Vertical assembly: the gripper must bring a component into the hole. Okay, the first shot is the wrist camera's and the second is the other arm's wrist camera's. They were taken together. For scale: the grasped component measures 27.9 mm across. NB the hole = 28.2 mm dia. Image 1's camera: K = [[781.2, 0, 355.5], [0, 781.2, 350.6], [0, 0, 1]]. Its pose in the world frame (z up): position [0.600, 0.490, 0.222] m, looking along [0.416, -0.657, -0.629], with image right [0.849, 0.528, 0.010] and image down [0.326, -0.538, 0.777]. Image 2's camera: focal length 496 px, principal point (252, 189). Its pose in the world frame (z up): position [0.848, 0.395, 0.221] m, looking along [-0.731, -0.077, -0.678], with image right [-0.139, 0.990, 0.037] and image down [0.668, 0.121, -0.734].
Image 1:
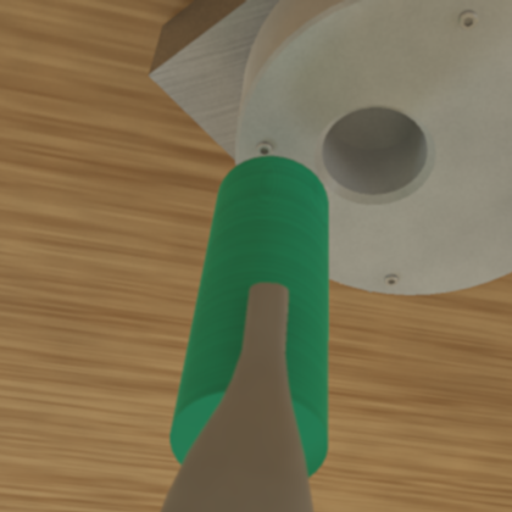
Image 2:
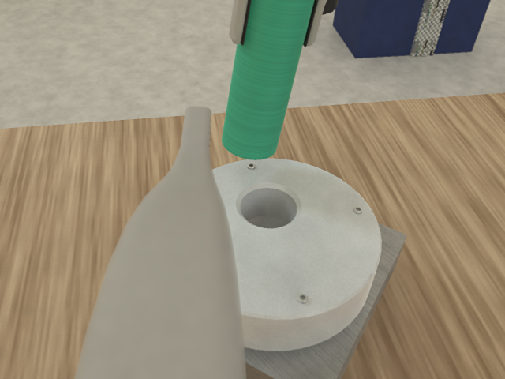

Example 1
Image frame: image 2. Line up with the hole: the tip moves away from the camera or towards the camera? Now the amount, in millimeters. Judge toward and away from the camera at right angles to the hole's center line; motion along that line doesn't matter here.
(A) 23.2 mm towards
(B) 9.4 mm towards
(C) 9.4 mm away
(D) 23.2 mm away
A
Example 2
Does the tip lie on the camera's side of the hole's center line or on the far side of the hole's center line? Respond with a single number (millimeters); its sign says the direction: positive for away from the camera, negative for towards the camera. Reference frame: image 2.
23.2
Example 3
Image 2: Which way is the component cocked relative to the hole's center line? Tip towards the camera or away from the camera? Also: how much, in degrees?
Towards, 3°
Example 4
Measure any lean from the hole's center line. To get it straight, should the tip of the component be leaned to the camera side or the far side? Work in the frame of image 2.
Lean it 3° to the far side.
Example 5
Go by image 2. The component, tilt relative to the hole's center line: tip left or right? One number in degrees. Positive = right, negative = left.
-8
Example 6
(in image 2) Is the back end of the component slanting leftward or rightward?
It slants rightward.
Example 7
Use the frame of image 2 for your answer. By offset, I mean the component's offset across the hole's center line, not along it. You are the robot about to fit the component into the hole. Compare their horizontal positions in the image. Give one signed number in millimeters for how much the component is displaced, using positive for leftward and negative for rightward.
+11.4 mm
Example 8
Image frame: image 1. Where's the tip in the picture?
(273, 205)
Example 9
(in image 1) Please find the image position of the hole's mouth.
(374, 158)
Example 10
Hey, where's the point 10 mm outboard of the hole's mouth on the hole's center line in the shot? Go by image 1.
(375, 182)
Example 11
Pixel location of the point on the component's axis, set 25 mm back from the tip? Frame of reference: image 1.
(267, 266)
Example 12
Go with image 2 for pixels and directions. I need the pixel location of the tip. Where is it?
(249, 142)
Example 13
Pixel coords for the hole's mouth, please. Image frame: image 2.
(268, 204)
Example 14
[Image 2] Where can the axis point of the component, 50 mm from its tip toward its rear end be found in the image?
(268, 49)
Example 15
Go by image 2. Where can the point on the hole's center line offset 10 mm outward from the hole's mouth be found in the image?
(270, 189)
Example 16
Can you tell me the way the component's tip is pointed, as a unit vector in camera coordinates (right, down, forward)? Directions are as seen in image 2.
[-0.17, 0.75, 0.63]
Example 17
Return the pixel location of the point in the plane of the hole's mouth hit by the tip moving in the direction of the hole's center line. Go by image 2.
(248, 172)
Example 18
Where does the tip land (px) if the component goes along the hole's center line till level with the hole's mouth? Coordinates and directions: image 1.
(277, 157)
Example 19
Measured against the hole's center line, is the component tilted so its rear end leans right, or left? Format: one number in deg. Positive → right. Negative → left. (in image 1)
0
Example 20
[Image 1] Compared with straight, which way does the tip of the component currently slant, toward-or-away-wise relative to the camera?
Away from the camera
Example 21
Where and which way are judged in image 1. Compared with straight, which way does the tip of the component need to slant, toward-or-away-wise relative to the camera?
Toward the camera
